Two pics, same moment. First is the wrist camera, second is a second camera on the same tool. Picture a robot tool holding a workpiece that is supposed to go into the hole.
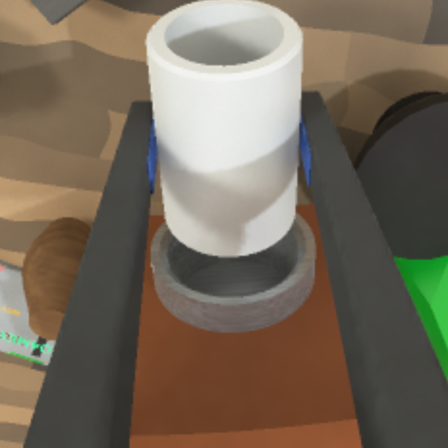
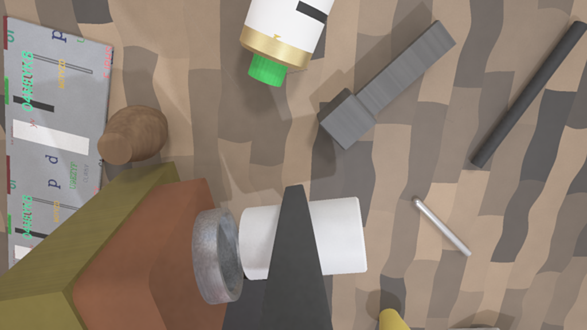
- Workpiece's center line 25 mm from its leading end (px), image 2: (297, 238)
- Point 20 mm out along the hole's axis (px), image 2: (270, 246)
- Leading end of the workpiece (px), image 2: (250, 242)
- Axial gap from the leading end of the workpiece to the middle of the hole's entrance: 9.2 mm
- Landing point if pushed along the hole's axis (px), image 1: (231, 232)
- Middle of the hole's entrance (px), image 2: (231, 252)
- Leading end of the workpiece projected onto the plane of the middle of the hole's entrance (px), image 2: (233, 245)
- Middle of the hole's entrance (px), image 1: (232, 245)
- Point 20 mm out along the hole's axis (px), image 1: (229, 190)

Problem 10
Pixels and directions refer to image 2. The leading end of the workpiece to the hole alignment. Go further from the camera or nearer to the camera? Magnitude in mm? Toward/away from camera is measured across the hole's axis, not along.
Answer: Nearer, 4.7 mm

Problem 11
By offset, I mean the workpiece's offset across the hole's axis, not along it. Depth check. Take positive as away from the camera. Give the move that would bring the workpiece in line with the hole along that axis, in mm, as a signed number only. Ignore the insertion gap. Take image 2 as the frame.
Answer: -4.7
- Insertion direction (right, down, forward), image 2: [-0.98, 0.17, 0.06]
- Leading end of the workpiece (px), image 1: (230, 208)

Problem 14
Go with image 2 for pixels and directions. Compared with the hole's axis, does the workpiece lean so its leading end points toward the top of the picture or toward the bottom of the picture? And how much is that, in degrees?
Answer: Up, 4°

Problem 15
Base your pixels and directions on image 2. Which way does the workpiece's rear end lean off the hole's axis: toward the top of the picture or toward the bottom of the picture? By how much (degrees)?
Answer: Down, 4°

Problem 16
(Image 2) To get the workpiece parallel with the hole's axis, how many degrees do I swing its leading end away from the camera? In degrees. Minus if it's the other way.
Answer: -5

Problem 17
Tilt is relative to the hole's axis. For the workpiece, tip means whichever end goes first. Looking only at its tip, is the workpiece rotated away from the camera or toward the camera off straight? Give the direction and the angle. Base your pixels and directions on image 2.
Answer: Away from the camera, 5°
